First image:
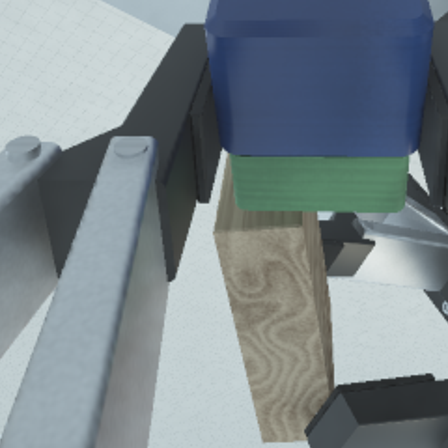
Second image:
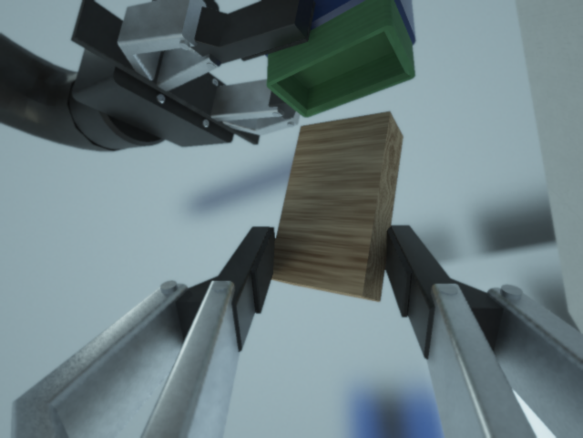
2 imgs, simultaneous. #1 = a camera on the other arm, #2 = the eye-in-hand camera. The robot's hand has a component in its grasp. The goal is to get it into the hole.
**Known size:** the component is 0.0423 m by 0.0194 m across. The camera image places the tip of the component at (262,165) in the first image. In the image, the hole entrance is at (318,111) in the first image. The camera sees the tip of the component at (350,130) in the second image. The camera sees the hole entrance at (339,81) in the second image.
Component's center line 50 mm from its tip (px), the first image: (290,312)
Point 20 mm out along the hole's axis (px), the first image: (318,172)
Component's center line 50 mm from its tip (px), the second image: (331,236)
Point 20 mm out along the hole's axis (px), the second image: (340,123)
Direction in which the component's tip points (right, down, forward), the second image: [0.20, -0.95, 0.22]
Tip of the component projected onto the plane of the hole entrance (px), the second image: (349,98)
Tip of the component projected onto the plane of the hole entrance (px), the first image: (258,116)

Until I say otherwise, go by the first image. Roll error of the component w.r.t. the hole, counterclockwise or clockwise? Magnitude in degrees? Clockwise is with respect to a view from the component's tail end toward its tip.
Clockwise, 1.3°

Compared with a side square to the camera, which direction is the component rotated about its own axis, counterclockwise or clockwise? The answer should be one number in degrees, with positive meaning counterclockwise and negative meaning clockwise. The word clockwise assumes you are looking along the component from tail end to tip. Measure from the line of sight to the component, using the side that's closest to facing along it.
9.9

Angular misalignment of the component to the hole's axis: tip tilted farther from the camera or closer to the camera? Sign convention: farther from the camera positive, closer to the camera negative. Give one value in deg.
9.9

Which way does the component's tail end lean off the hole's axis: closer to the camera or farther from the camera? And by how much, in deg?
Closer, 9.9°

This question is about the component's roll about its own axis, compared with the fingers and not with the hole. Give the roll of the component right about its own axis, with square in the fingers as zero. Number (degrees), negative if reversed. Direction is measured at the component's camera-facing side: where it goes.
-27.2

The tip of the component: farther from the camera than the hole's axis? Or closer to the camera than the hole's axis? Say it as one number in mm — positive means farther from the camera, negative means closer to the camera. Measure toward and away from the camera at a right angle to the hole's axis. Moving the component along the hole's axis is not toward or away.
-0.8

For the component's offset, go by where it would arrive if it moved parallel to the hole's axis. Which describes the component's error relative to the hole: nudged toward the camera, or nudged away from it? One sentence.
It's nudged toward the camera.

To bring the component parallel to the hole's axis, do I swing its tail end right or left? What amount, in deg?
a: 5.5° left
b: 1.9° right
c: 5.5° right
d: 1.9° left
a

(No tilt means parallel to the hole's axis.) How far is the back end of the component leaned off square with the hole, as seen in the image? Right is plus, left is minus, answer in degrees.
5.5°

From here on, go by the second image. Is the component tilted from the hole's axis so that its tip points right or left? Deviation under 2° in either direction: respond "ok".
Right

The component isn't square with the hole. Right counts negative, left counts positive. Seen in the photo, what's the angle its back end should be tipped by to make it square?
-11.2°
